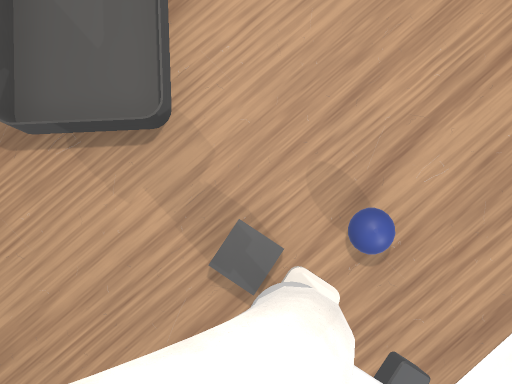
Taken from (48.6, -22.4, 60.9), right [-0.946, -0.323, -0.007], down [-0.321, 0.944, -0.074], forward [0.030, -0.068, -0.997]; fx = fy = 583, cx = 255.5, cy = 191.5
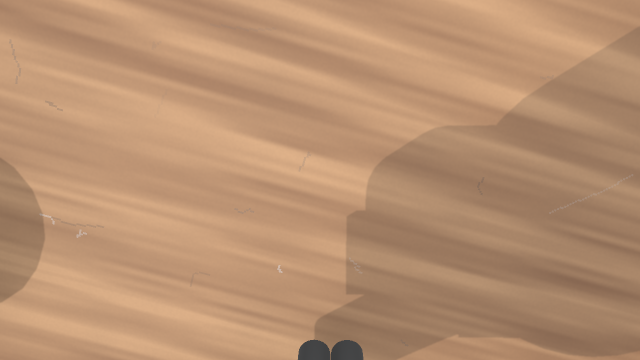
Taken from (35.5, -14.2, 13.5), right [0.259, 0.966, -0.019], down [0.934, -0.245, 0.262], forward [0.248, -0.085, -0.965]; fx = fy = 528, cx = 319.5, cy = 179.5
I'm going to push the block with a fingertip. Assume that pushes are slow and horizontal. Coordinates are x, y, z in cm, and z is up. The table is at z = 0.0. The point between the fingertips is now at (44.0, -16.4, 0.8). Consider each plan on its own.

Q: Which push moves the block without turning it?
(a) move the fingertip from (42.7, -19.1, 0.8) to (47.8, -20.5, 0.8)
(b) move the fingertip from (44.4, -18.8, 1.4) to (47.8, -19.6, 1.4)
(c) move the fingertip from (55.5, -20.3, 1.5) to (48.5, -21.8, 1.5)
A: (b)

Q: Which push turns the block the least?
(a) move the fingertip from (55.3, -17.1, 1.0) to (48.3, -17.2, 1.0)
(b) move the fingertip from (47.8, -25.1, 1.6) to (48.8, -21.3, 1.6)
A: (b)

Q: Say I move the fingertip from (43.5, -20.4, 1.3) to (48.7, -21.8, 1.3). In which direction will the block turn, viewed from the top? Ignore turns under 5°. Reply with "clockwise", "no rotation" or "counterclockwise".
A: counterclockwise

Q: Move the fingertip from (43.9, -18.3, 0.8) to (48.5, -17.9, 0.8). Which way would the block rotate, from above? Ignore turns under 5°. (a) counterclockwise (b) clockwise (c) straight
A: b

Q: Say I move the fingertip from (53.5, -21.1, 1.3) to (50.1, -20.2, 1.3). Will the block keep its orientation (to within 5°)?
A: Yes

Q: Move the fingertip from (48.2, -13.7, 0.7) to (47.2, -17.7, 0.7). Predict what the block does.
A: It slides, and turns counterclockwise by about 20° (seen from above).

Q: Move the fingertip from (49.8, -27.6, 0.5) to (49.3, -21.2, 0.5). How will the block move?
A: It slides along with almost no turn.

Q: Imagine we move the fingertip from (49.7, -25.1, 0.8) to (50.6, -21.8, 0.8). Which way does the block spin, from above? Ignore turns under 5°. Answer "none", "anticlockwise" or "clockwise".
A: anticlockwise

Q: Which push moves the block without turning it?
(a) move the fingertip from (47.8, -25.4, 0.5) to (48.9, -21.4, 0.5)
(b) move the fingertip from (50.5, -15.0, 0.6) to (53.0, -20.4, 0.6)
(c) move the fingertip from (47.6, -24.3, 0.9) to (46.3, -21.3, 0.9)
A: (a)
